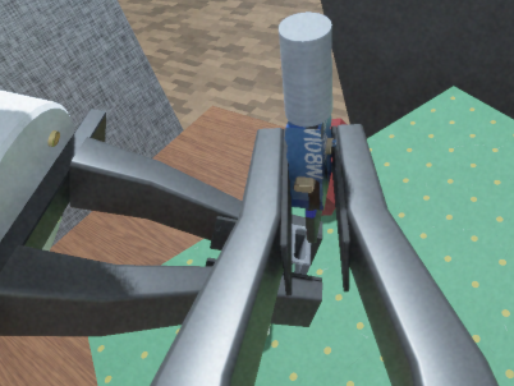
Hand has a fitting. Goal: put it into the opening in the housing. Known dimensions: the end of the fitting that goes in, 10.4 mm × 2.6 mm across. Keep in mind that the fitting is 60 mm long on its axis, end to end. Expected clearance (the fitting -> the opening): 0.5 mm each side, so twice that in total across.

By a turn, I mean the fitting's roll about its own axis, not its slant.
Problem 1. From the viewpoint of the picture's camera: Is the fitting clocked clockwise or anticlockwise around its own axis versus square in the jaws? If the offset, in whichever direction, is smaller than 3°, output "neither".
Clockwise
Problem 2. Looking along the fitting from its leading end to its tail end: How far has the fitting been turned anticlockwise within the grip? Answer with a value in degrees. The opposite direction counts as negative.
12
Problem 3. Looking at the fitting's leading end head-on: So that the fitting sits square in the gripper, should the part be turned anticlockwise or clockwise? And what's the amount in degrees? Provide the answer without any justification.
Clockwise, 12°
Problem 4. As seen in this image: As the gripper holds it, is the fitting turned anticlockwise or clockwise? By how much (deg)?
Clockwise, 12°
